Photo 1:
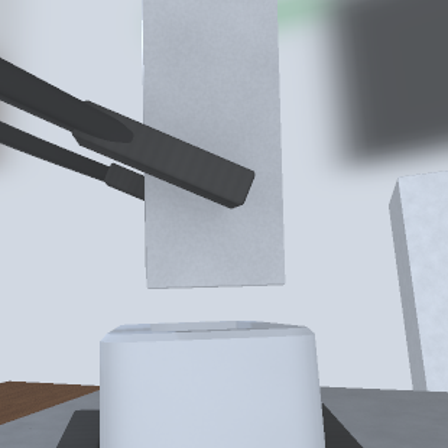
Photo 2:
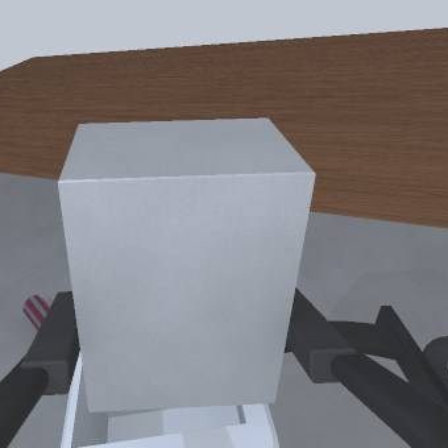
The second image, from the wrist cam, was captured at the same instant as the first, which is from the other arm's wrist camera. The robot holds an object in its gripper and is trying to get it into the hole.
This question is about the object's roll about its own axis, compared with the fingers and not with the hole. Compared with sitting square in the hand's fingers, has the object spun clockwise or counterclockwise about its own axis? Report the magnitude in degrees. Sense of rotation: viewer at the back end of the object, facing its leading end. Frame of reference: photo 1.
0 degrees
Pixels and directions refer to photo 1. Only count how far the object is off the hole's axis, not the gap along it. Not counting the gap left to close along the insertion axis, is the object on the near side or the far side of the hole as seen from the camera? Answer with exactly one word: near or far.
near
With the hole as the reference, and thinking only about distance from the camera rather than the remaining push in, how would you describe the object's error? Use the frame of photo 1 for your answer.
Closer to the camera than the target
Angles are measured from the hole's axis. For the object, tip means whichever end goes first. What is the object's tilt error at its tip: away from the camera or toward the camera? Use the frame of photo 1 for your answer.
The tip is off by 9° away from the camera.
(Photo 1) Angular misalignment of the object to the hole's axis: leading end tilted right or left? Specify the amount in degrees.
left, 1 degree
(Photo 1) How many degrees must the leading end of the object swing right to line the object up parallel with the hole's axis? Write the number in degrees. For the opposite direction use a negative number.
1
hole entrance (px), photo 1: (203,325)
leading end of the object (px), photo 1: (200,276)
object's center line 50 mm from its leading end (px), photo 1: (196,112)
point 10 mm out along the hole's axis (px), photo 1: (202,293)
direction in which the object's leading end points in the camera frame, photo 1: [0.02, 1.00, -0.04]
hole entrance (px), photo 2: (155,383)
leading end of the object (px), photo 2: (177,357)
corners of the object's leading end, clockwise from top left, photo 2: (98,320), (246,313), (274,403), (88,413)
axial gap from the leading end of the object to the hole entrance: 14.6 mm
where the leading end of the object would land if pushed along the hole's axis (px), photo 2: (183,384)
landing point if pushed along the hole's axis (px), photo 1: (202,326)
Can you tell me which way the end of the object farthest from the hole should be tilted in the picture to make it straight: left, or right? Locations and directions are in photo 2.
Left
